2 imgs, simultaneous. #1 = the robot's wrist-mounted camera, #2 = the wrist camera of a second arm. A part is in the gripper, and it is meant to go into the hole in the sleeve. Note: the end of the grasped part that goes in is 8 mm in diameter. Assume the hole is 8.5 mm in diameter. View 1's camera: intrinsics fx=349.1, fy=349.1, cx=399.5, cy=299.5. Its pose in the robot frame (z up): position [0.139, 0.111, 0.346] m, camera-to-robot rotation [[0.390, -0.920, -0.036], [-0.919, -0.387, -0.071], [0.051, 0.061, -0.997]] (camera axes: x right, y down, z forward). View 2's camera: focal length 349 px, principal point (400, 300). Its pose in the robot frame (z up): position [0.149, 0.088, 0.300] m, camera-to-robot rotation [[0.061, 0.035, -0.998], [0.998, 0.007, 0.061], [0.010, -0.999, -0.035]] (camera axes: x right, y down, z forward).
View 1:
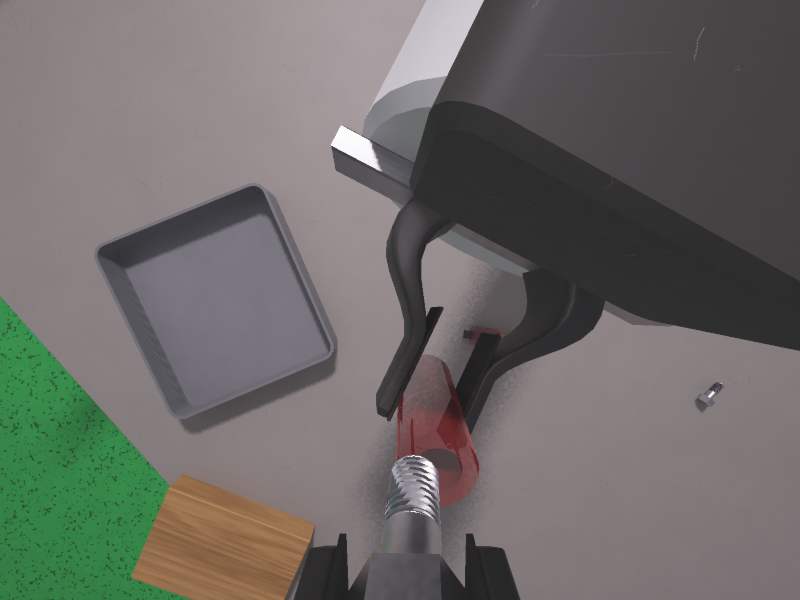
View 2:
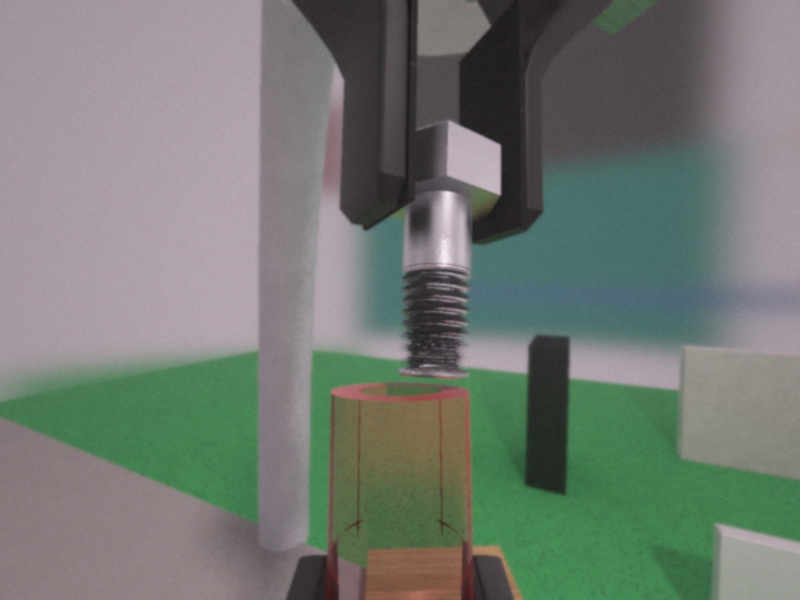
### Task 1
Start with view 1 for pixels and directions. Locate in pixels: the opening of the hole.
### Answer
(437, 470)

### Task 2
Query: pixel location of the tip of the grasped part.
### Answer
(414, 474)

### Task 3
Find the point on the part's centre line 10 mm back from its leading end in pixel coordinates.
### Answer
(411, 525)

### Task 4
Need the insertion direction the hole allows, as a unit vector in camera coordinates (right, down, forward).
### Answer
[0.01, -0.20, 0.98]

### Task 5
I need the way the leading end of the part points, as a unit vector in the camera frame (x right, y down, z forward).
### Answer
[0.07, -0.22, 0.97]

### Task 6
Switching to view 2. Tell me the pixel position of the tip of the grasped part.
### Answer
(432, 376)

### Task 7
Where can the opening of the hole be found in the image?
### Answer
(400, 390)

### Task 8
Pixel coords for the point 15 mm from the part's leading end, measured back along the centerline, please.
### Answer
(437, 244)

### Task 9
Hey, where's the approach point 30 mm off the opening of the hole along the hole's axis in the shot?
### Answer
(400, 122)

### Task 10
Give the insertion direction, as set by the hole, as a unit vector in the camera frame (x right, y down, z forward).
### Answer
[0.00, 0.99, -0.12]

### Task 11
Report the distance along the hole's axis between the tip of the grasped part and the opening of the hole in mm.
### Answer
1.3 mm

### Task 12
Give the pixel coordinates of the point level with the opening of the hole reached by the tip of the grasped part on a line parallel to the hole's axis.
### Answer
(433, 388)

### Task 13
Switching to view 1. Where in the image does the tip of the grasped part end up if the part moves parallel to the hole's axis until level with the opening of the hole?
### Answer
(414, 469)

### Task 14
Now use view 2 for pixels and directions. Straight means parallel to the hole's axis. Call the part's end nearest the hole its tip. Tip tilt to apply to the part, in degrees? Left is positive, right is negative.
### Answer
-3°

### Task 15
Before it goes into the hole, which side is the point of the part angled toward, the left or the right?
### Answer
It's angled toward the left.

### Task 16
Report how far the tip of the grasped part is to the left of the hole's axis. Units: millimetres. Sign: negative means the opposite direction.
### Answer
-3.5

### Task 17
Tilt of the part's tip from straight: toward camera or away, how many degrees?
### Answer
Toward, 2°

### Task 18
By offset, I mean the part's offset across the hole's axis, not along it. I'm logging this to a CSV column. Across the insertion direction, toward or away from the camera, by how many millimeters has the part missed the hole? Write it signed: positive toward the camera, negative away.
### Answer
-1.7

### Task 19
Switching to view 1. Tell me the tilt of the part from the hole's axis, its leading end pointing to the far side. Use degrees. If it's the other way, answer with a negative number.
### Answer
0
